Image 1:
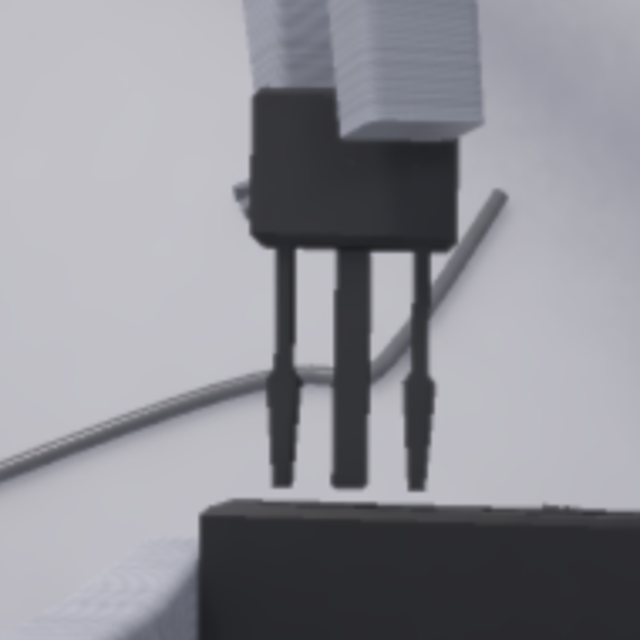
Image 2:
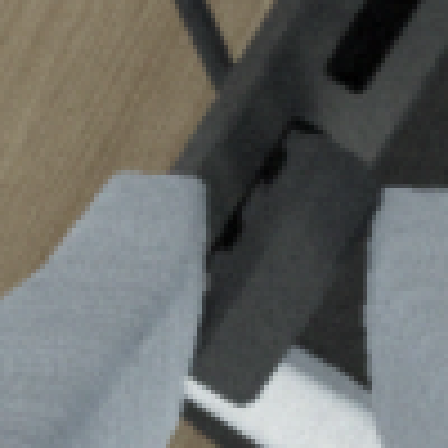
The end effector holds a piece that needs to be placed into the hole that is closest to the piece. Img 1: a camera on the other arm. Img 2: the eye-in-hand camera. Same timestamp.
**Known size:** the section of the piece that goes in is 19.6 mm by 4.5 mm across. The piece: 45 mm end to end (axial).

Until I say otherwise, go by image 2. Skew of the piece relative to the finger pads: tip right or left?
Left

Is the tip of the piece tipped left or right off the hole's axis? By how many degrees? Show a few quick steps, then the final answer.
Tip at x=268, y=205
30 mm back along its center line: x=277, y=252
If it were straight, that would be at x=277, y=252
The difference has a component of 0.2 px left
At about 10.49 px/mm, that's 0.2 / 10.49 = 0.0 mm
Its back end leans asin(0.0 / 30) = 0° that way
Final answer: 0°

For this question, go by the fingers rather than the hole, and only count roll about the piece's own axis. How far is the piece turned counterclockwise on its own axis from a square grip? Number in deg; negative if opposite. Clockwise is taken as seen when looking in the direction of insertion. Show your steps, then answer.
Across its tip, its midline runs from x=251, y=194 to x=285, y=215
Square in the fingers, that would run from x=248, y=204 to x=288, y=206
So it's rolled about 29° clockwise
Final answer: -29
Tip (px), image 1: x=349, y=489
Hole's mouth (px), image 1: x=348, y=506
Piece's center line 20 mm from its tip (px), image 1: x=353, y=316
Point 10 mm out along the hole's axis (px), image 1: x=350, y=420
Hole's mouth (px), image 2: x=266, y=202
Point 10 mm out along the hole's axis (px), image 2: x=269, y=216
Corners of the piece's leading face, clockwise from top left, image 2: x=293, y=127, x=327, y=149, x=244, y=281, x=209, y=260
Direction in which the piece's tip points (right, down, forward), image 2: [-0.03, -0.14, 0.99]
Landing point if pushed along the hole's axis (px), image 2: x=267, y=202
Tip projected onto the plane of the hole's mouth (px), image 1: x=349, y=506

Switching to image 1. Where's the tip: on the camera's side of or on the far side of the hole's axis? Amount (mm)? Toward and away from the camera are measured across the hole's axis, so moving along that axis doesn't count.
0.1 mm to the camera's side
